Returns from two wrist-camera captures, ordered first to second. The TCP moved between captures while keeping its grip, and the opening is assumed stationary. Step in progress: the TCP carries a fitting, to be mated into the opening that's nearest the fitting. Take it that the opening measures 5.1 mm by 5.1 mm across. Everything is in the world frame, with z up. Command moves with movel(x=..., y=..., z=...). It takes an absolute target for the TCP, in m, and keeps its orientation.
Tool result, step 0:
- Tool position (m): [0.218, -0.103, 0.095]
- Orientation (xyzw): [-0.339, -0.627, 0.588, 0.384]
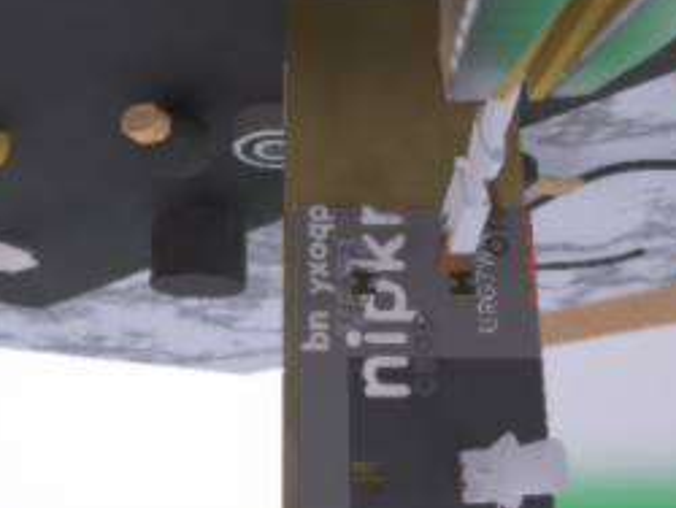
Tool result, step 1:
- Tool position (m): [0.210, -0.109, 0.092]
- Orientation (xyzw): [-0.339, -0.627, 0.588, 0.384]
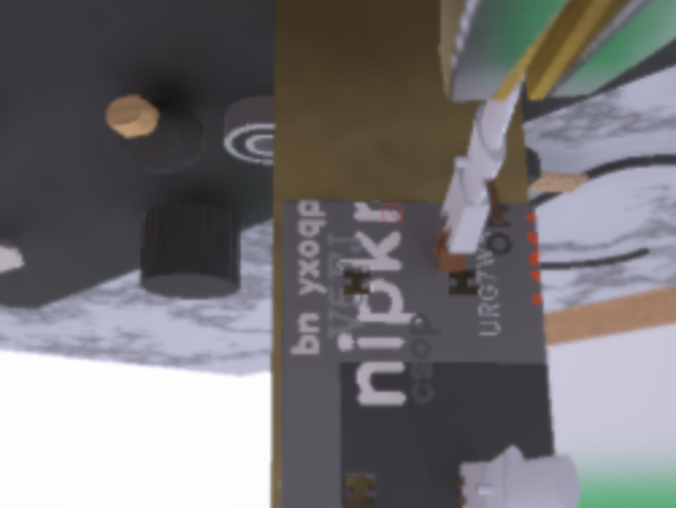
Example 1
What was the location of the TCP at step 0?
[0.218, -0.103, 0.095]
